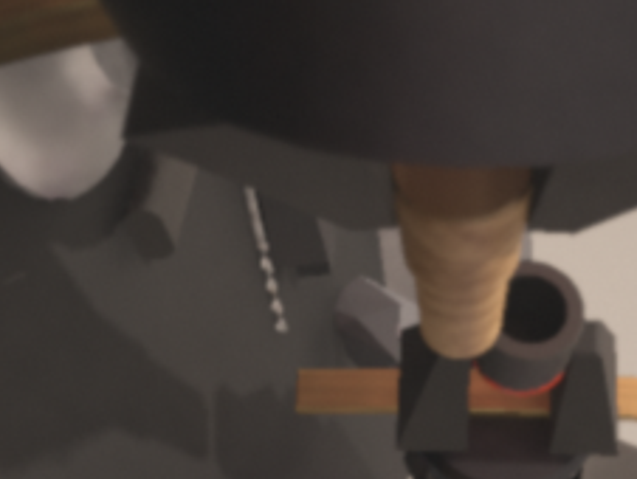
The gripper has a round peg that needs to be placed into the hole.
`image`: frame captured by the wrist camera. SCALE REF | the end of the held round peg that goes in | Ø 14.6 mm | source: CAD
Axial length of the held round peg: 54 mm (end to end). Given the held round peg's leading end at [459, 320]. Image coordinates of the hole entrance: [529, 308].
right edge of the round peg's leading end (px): [499, 326]

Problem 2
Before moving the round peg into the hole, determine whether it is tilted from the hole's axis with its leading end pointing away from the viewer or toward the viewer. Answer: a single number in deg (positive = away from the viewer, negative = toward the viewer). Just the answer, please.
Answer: 1

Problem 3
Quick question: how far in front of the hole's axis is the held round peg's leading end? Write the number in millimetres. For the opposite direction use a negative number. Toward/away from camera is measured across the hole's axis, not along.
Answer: 6.5

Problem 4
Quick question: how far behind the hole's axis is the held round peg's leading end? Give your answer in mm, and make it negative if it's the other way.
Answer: -6.5
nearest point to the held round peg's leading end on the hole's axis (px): [532, 298]
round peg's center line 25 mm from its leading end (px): [460, 263]
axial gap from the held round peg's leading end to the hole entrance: 5.1 mm
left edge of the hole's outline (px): [491, 303]
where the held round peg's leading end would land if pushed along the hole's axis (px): [459, 330]

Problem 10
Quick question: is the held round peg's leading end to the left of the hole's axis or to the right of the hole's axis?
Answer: left

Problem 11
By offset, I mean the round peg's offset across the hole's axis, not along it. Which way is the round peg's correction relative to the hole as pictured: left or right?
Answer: Right
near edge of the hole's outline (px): [525, 343]
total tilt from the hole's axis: 1°
